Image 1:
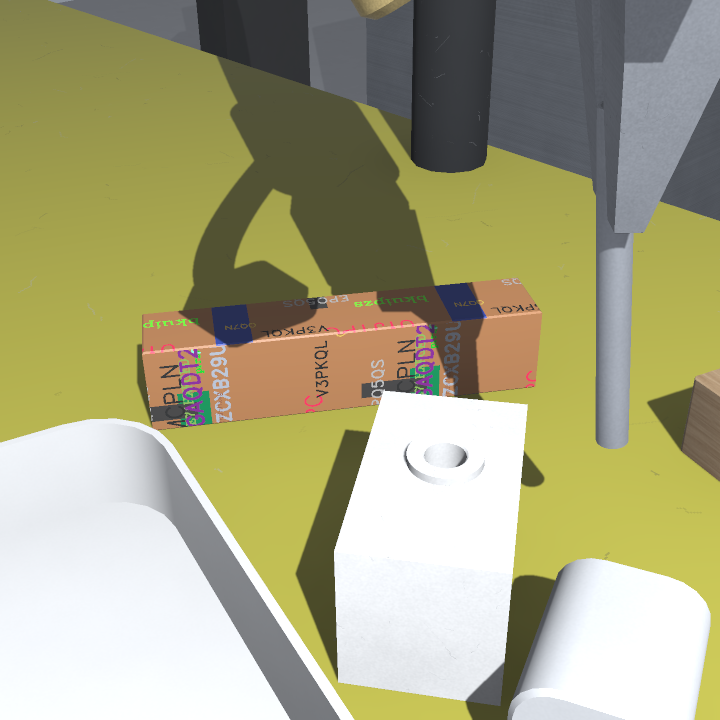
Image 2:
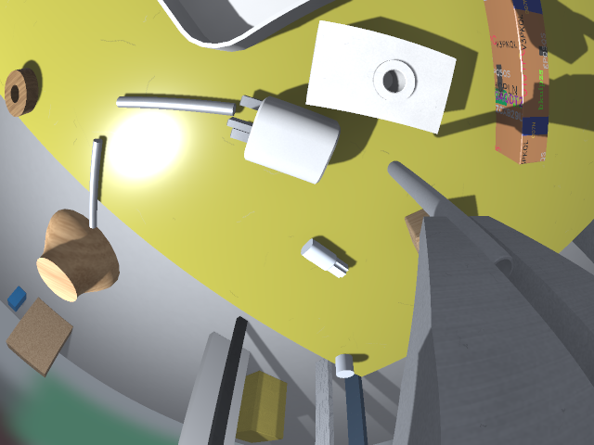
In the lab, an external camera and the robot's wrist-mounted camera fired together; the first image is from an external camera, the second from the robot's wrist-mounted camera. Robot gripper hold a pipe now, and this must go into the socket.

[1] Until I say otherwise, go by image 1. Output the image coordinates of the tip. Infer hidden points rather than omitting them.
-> [611, 439]
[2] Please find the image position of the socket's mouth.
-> [445, 454]
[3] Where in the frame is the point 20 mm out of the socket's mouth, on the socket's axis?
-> [448, 390]
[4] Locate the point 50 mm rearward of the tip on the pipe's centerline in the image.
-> [614, 269]
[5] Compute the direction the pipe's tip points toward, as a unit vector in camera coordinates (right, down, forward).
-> [0.12, 0.84, 0.52]
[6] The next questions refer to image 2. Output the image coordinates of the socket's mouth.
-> [394, 81]
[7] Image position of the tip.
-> [395, 168]
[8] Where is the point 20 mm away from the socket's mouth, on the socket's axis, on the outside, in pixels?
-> [409, 83]
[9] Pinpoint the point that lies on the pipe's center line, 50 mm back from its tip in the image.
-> [435, 205]
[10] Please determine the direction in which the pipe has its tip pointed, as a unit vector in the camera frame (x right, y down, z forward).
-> [0.05, -0.42, 0.91]
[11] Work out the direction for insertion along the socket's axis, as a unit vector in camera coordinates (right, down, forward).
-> [0.04, -0.52, 0.85]
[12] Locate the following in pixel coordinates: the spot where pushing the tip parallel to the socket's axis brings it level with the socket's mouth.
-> [393, 167]
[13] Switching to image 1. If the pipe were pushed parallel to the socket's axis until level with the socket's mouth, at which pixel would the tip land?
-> [610, 447]
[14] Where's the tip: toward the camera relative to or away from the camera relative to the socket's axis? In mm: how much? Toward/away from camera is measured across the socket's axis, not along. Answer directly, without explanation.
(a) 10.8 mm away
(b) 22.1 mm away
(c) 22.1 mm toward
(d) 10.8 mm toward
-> a
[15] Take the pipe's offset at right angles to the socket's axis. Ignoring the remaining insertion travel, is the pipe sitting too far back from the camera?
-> Yes.
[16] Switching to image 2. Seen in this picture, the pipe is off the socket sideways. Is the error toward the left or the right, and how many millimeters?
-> Toward the right, 4.2 mm
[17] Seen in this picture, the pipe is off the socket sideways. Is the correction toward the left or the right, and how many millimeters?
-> Toward the left, 4.2 mm
